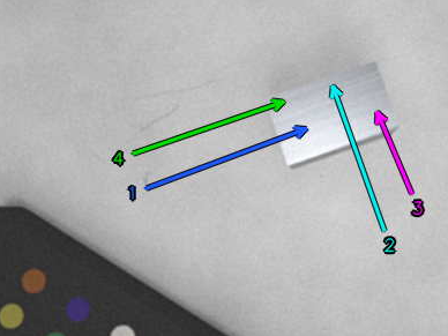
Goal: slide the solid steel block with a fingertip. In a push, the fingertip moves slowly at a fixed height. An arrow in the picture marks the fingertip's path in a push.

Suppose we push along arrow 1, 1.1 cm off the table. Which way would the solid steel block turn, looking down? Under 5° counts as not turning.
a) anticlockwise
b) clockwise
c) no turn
c
